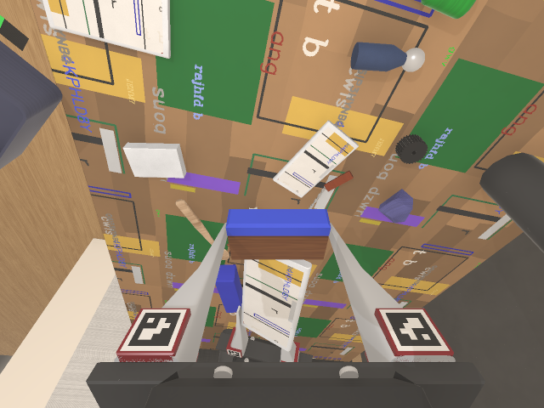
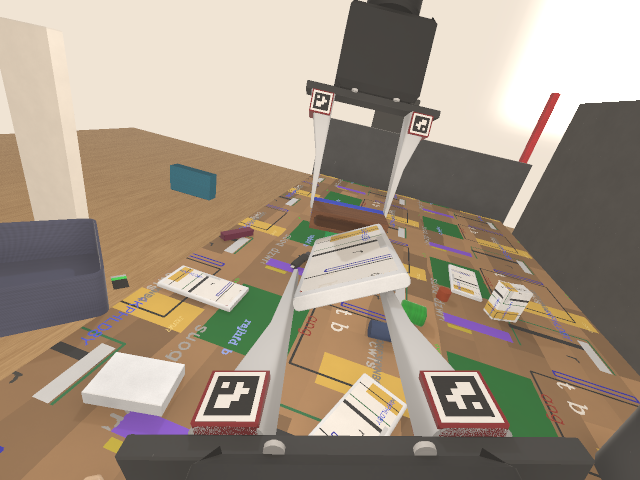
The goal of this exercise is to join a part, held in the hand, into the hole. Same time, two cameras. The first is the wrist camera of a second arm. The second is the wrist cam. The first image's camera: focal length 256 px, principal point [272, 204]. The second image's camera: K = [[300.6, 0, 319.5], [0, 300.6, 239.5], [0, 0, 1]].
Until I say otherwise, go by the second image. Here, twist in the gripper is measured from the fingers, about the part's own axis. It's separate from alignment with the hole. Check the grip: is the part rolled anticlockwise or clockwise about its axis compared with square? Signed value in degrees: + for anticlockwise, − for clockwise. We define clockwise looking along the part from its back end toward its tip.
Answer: +15
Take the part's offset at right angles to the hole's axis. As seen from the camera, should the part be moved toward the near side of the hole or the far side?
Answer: near
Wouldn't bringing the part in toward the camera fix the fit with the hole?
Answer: Yes
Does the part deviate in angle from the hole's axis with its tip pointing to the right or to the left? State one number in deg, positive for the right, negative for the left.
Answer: +1
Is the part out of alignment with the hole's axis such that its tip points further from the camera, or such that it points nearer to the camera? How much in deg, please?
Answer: further, 12°
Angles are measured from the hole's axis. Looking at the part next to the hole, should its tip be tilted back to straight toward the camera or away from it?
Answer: Its tip should be tilted back toward the camera.
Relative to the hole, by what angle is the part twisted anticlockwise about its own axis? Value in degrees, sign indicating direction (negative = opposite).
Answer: +28
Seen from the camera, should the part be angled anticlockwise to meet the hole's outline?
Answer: No
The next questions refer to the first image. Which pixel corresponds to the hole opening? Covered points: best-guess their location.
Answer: [277, 250]
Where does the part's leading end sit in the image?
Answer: [277, 251]
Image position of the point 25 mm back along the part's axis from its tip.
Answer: [274, 275]
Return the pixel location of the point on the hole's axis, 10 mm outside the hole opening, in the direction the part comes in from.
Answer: [277, 258]
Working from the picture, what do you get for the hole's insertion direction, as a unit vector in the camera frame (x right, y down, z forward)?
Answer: [0.00, -0.73, -0.68]
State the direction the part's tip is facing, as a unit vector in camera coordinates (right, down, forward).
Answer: [0.10, -0.84, -0.53]
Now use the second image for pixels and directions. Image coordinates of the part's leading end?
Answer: [348, 235]
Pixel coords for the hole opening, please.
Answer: [348, 226]
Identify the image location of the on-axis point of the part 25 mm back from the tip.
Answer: [348, 244]
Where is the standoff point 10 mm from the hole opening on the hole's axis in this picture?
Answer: [349, 232]
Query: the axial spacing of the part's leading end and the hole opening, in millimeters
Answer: 7.3 mm
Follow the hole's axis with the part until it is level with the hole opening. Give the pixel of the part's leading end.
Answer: [347, 231]
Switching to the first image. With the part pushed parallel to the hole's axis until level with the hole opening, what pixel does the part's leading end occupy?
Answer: [277, 245]
